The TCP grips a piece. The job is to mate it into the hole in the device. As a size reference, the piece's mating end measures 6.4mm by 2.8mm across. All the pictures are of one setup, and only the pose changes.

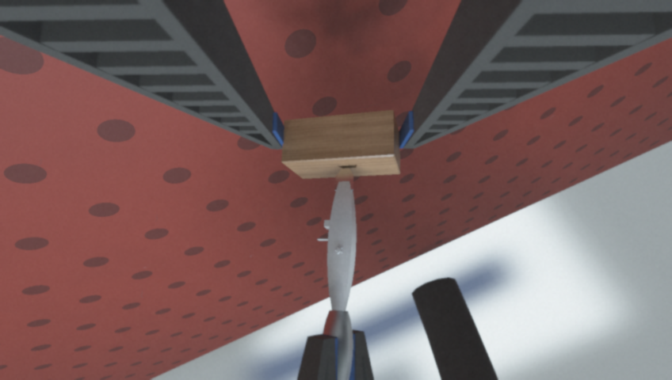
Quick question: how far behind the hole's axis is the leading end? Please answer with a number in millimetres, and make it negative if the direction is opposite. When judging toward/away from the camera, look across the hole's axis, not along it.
-1
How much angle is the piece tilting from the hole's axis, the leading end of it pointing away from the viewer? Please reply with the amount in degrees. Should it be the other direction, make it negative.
+7
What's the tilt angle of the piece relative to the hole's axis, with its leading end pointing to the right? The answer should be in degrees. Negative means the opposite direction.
+2

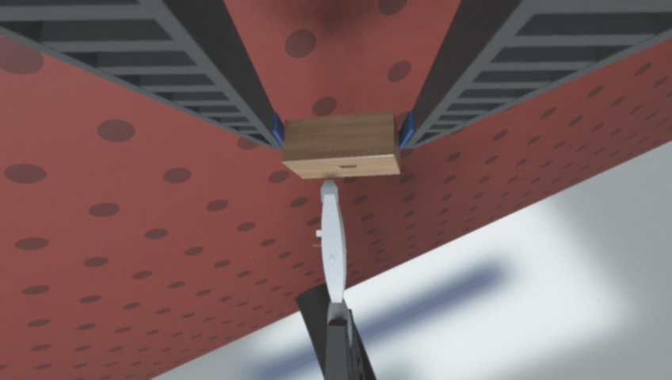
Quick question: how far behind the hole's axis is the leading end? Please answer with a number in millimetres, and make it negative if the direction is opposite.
+9
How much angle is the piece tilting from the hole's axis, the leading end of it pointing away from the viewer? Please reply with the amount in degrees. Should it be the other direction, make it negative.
-19
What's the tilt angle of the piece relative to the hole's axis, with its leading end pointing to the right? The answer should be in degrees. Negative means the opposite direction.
-5

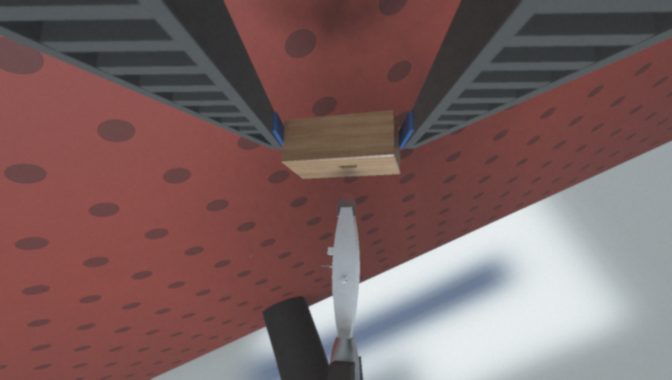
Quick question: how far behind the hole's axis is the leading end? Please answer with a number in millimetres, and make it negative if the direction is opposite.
0
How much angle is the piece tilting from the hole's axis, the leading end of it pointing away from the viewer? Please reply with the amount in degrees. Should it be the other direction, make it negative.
0
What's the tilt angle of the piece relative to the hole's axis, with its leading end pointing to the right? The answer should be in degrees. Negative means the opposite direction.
0

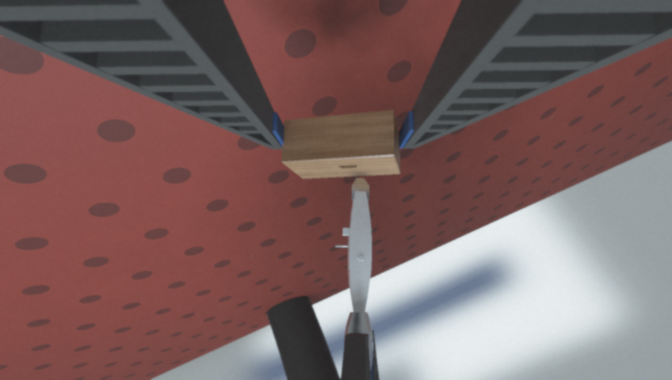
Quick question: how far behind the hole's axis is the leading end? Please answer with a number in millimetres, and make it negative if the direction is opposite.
+7
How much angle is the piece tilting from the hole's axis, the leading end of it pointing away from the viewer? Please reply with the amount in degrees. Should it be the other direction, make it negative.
0
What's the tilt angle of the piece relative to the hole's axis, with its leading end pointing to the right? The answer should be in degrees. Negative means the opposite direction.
0

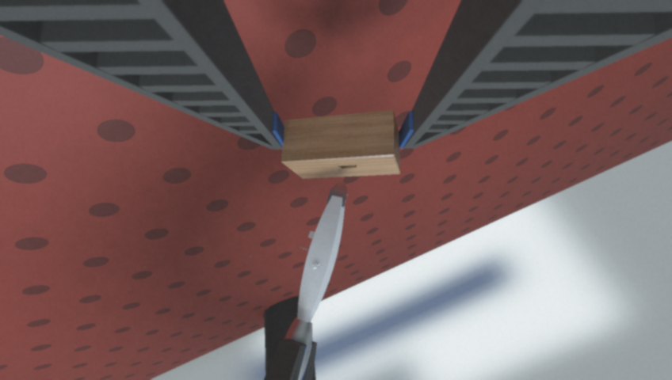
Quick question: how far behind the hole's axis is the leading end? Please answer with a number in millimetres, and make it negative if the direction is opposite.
-1
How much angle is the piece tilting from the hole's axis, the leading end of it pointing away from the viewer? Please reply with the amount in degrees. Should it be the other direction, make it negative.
-3
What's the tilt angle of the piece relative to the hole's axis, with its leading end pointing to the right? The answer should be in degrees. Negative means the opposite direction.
+14

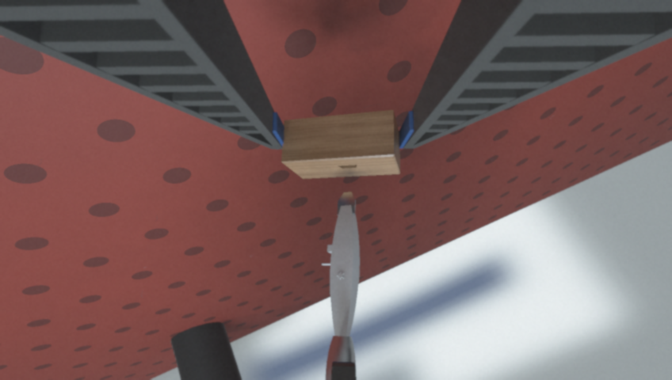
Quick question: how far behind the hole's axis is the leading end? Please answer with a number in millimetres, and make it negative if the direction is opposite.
+2
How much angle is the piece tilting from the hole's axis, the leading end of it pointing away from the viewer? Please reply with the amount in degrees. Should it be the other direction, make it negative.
+7
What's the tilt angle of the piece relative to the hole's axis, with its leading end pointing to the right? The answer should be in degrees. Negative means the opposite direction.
+1

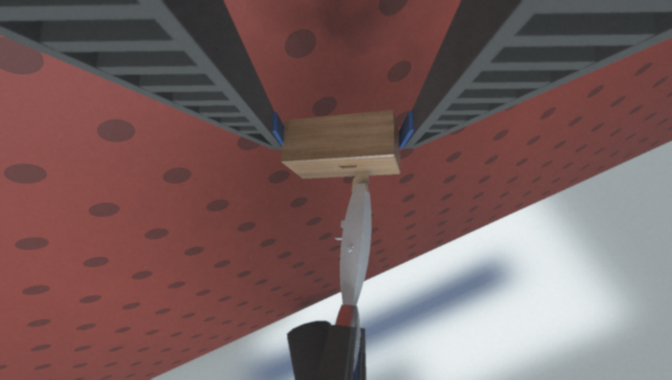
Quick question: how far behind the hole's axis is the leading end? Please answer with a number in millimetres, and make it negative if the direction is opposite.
+5
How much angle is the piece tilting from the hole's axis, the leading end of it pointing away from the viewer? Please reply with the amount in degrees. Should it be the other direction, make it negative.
+6
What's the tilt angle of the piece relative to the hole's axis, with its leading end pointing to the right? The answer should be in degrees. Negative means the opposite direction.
+5

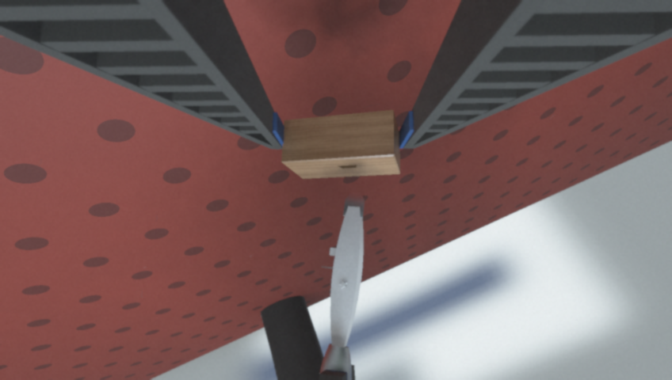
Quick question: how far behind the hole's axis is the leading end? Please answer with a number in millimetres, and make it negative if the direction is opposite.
-9
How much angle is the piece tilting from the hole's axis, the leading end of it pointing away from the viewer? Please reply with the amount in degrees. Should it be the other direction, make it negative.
-2
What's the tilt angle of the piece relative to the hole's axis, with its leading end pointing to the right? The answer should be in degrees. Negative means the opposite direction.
+6
